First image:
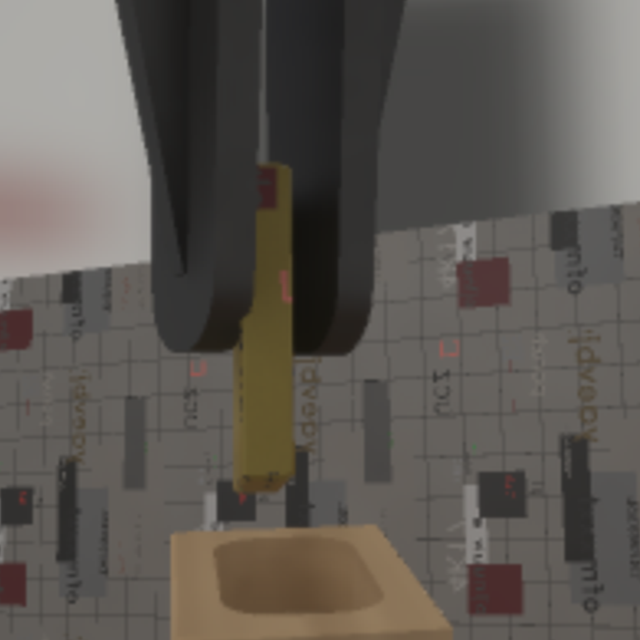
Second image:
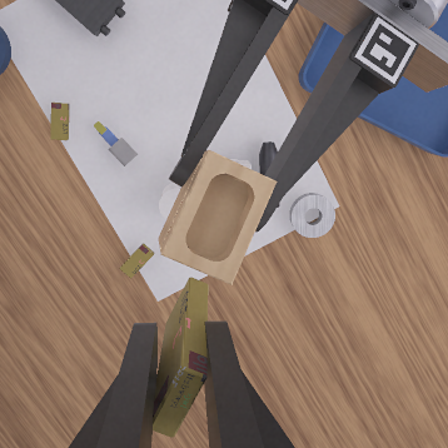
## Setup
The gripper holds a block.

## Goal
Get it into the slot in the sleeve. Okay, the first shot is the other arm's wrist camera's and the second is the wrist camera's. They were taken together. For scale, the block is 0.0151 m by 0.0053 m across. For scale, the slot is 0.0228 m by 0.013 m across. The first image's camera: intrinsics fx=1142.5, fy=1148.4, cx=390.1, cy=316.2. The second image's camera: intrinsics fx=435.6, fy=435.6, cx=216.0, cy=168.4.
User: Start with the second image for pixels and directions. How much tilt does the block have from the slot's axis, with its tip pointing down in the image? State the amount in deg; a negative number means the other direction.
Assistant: -16
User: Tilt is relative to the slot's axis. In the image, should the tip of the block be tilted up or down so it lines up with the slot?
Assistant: down
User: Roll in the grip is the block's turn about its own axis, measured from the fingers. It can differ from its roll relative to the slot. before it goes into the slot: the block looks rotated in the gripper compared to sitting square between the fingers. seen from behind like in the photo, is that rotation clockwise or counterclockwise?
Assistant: clockwise
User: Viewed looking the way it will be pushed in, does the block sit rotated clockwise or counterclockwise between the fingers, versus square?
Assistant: clockwise
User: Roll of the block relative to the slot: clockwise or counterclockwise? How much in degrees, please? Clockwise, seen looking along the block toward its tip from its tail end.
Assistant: 0°
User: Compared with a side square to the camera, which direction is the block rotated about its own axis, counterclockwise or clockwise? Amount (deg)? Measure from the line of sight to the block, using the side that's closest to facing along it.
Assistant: clockwise, 20°
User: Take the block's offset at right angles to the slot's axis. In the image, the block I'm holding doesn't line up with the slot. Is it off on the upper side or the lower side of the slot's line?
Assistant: lower
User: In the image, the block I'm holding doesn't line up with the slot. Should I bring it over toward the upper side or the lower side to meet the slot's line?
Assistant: upper
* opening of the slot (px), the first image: x=293, y=571
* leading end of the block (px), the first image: x=262, y=486
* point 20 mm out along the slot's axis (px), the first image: x=294, y=338
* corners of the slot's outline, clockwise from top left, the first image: x=211, y=540, x=347, y=534, x=393, y=609, x=223, y=618
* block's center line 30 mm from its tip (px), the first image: x=259, y=216
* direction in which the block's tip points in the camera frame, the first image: [0.04, 0.97, -0.24]
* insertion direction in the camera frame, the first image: [-0.01, 1.00, 0.07]
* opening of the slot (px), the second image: x=220, y=217
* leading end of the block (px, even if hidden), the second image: x=186, y=303
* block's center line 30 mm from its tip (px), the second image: x=178, y=390
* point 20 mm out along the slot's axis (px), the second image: x=235, y=224
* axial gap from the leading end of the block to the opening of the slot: 2.3 mm
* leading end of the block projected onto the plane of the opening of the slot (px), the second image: x=186, y=301
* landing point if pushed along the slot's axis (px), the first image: x=262, y=508
